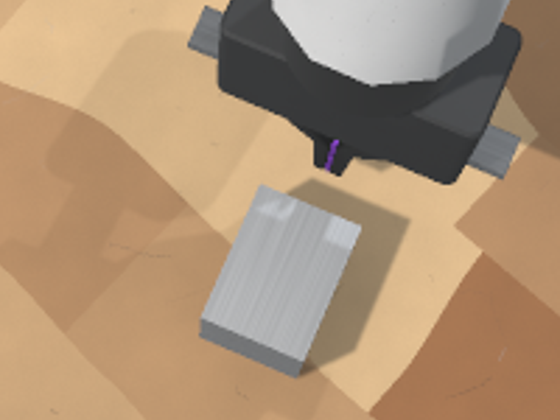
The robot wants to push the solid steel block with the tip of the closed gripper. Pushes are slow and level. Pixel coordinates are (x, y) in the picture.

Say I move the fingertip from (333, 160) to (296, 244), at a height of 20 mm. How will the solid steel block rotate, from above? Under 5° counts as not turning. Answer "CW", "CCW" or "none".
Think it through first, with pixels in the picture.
In the picture, it goes mostly down.
The center of mass is at (278, 283).
The push's line passes through the center of mass.
Pushing down, through the center of mass, slides it with almost no turn.
Answer: none
